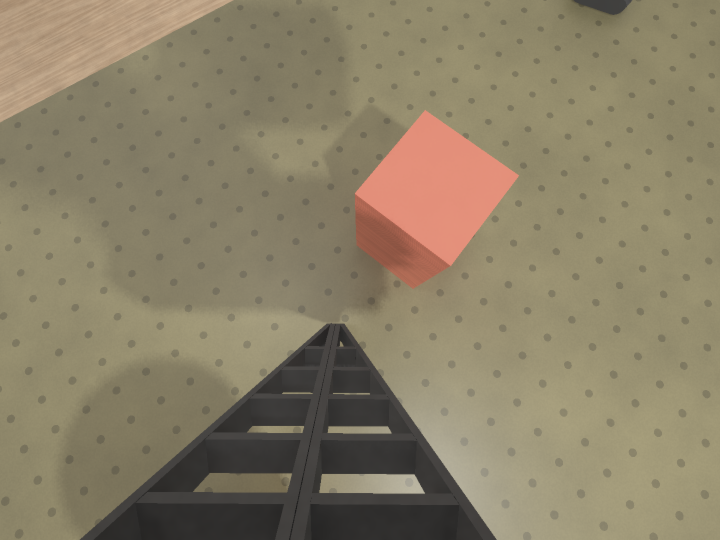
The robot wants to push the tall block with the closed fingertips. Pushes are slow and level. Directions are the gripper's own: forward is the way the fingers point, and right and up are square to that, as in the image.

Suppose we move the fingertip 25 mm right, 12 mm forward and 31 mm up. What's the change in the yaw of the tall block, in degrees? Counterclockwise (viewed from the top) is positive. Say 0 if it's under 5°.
0

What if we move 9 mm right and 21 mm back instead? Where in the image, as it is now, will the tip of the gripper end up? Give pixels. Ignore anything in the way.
(355, 355)

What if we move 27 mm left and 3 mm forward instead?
(274, 327)
